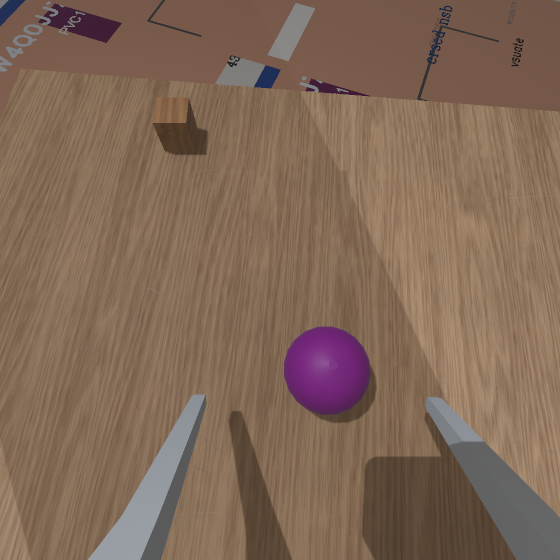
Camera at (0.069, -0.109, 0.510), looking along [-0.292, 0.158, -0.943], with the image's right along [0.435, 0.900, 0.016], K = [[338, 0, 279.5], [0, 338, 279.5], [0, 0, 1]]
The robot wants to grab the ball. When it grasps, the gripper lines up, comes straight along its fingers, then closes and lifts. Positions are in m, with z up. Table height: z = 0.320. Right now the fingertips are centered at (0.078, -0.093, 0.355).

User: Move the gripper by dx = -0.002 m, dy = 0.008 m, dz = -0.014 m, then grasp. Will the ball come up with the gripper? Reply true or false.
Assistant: true

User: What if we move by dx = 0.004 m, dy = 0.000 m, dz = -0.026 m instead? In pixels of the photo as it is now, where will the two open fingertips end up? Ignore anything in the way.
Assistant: (218, 406) and (408, 408)

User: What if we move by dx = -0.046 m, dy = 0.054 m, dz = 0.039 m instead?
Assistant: (273, 220) and (517, 224)
